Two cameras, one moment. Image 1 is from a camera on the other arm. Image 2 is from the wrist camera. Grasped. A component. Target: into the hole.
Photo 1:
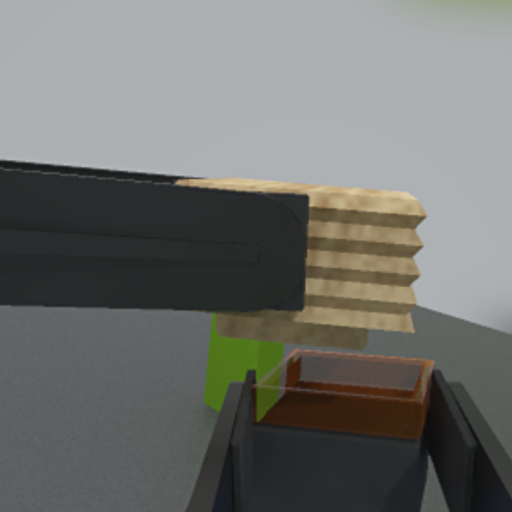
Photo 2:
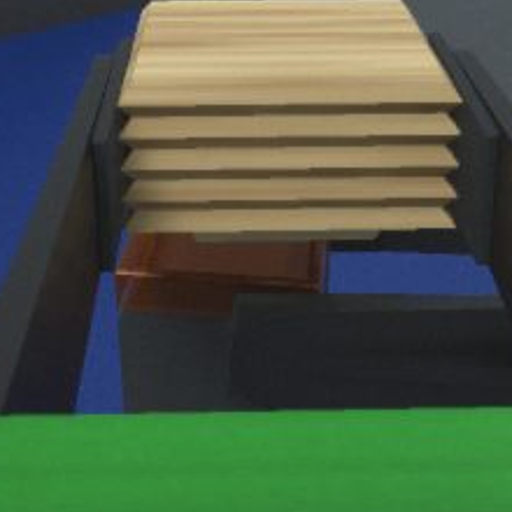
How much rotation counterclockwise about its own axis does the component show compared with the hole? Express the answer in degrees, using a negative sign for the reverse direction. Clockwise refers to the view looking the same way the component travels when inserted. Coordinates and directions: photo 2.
8.4
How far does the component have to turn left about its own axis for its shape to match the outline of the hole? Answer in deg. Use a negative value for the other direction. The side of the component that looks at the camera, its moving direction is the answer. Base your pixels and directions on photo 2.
8.4
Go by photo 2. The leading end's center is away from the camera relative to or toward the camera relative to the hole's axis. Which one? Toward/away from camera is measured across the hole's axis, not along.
toward
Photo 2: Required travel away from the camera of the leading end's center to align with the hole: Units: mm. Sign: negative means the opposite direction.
12
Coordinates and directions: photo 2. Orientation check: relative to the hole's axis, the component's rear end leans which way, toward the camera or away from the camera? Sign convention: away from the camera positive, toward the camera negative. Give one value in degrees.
3.2
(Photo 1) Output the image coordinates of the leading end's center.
[298, 328]
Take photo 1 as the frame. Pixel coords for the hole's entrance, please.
[349, 372]
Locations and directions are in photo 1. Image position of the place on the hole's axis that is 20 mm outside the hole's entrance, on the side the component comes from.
[352, 290]
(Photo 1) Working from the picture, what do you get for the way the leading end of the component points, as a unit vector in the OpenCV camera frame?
[-0.08, 0.97, 0.21]
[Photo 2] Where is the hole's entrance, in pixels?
[230, 221]
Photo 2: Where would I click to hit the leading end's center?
[281, 198]
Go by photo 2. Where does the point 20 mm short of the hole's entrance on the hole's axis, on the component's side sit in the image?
[228, 131]
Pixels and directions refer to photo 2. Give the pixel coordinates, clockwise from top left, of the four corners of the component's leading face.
[202, 162], [351, 161], [373, 239], [198, 241]
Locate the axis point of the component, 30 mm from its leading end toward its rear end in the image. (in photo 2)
[281, 44]
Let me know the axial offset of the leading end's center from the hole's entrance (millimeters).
12 mm
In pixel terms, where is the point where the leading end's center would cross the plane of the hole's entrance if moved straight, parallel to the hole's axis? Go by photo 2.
[281, 255]
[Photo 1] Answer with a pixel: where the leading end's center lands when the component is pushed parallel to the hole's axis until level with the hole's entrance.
[296, 380]
